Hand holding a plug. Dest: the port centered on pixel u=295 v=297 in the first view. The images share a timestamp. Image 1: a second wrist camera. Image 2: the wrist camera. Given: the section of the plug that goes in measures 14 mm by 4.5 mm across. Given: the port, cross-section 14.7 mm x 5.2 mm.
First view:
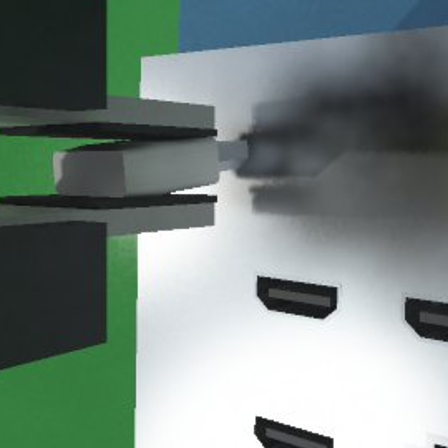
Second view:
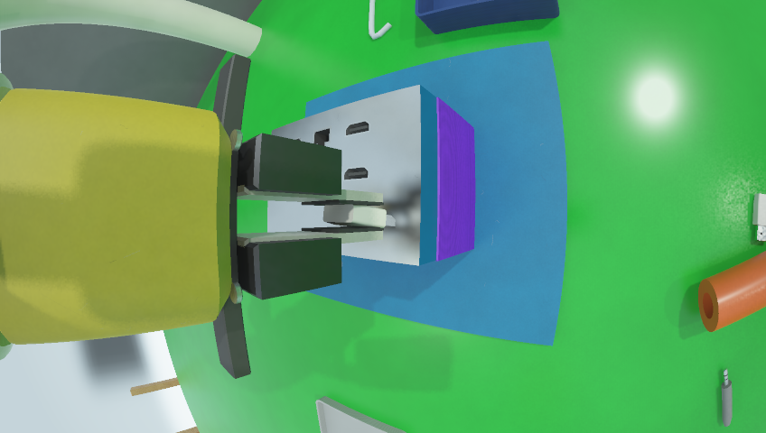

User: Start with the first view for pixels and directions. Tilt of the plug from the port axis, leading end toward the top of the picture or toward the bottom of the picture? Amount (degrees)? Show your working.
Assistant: Leading end at x=215, y=154
20 mm back along its center line: x=127, y=167
If it were straight, that would be at x=127, y=152
The difference has a component of 14.7 px toward the bottom of the picture
At about 6.86 px/mm, that's 14.7 / 6.86 = 2.1 mm
Its rear end leans asin(2.1 / 20) = 6° that way, so its leading end points toward the top of the picture
Final answer: 6° up

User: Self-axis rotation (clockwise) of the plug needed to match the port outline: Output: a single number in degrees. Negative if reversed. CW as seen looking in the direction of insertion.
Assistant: +1

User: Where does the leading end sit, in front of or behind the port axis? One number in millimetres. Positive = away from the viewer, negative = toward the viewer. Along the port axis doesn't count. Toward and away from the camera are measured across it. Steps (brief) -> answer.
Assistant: The first view: leading end at x=215, y=154, port at x=295, y=297
The second view: leading end at x=382, y=220, port at x=355, y=173
Let g be the gap along the axis, d the offset away from the first view's camera, and s the offset downward in the first view
s ≈ -23.8 mm
In the first view it looks 6.8 mm out along the axis: 0.57 g + 0.81 d + 0.15 s = 6.8
In the second view it looks -14.6 mm out along the axis: 0.67 g - 0.7 d + 0.26 s = -14.6
Solving: g = 0.5 mm, d = 12.5 mm
Final answer: +12.5

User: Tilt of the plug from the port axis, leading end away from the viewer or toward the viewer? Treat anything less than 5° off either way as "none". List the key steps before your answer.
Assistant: Leading end at x=215, y=154
20 mm back along its center line: x=127, y=167
If it were straight, that would be at x=127, y=152
The difference has a component of 2.3 px away from the viewer
At about 4.83 px/mm, that's 2.3 / 4.83 = 0.5 mm
Its rear end leans asin(0.5 / 20) = 1° that way, so its leading end points toward the viewer
Final answer: none
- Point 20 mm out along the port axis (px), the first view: x=211, y=318
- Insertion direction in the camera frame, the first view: [0.64, 0.00, 0.77]
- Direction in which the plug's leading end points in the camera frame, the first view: [0.64, -0.11, 0.76]
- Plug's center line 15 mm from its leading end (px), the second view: x=359, y=217
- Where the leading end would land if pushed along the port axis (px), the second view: x=382, y=220
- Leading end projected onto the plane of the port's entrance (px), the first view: x=217, y=154

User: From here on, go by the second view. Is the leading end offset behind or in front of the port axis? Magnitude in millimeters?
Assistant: 17.9 mm in front

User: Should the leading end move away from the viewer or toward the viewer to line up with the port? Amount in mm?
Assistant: 17.9 mm away
